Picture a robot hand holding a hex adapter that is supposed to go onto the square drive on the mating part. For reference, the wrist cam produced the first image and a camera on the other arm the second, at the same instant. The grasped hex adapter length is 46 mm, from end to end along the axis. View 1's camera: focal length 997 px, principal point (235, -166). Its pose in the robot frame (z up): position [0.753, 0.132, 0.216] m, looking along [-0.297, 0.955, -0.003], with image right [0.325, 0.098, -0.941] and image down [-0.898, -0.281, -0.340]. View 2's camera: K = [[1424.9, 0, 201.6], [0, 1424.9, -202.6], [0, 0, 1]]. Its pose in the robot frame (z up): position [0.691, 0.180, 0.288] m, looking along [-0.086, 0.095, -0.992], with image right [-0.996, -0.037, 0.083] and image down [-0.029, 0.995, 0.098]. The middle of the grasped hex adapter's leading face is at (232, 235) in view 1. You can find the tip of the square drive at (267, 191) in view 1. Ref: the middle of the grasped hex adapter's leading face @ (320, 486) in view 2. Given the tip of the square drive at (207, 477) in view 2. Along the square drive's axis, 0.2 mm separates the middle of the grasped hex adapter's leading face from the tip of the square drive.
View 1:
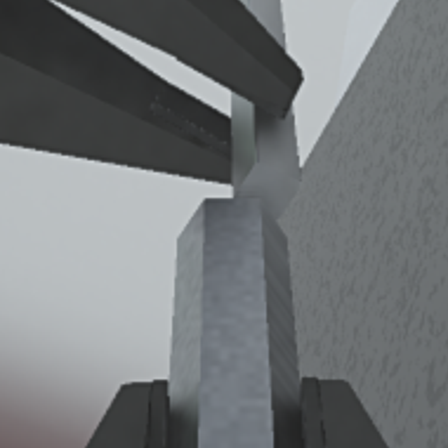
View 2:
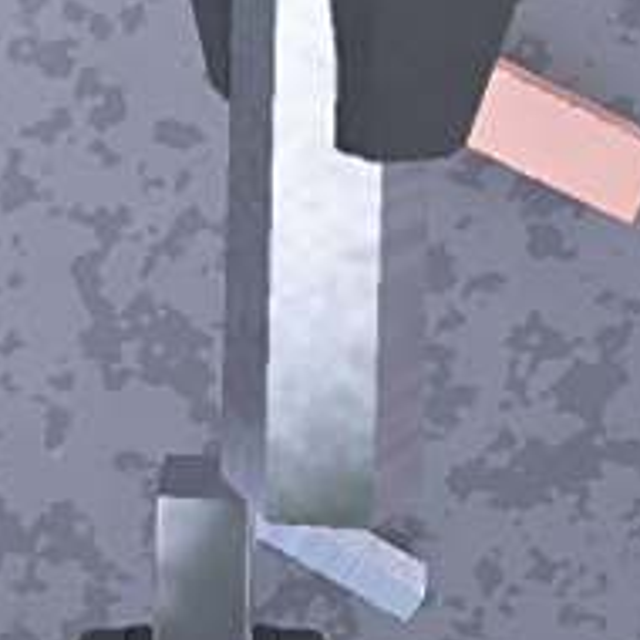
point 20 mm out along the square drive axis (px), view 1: (275, 322)
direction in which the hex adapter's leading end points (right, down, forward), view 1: [-0.01, -0.32, 0.95]
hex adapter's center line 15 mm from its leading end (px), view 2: (325, 257)
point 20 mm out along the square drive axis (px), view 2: (216, 175)
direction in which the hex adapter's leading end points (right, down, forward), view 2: [-0.03, 1.00, -0.02]
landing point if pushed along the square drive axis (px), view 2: (320, 489)
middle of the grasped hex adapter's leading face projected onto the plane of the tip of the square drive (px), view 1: (232, 234)
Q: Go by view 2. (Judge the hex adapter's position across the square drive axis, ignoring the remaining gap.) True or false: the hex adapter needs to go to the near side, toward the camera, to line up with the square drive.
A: False
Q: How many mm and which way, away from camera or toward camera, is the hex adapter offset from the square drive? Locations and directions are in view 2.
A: 0.9 mm toward the camera.
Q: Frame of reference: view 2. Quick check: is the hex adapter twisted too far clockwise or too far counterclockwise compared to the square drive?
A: clockwise
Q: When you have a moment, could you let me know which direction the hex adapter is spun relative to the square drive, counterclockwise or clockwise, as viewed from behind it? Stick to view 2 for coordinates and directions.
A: Clockwise
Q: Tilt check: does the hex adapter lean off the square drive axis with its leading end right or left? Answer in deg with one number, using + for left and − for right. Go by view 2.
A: 0
